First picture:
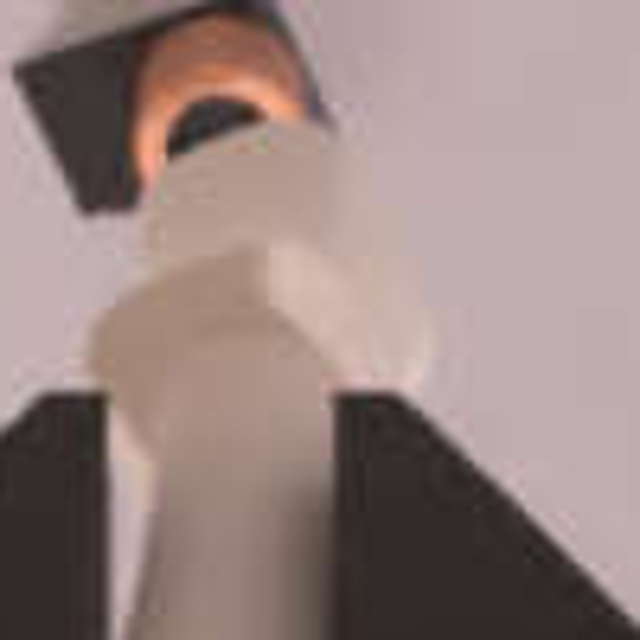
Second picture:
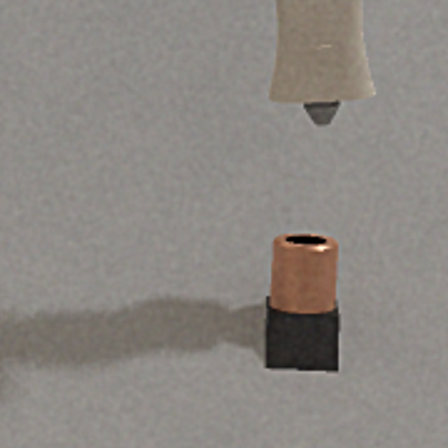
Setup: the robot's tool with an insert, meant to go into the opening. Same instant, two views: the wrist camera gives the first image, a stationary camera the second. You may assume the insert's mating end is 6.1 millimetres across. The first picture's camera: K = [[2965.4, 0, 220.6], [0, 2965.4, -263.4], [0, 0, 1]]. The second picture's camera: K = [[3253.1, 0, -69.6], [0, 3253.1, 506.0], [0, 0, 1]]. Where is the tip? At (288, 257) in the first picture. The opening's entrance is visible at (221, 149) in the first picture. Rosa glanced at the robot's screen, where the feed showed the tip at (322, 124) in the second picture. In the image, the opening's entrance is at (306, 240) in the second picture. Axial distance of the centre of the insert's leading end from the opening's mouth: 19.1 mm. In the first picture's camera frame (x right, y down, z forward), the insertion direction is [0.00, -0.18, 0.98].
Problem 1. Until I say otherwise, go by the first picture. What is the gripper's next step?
Tilt the insert's tail end 4° right and 4° away from the camera, pivoting on its tip. Move the insert 4 mm left. Then slide it straight in.
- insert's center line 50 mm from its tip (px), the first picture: (234, 605)
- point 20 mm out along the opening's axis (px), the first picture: (221, 260)
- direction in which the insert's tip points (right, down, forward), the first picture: [0.07, -0.10, 0.99]
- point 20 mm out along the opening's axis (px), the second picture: (313, 122)
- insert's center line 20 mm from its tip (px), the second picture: (318, 5)
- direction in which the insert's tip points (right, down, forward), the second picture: [0.07, 0.94, 0.32]
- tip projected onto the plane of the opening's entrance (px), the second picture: (315, 236)
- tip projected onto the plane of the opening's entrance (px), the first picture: (281, 151)
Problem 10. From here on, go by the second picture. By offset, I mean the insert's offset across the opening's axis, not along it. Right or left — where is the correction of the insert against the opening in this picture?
Left
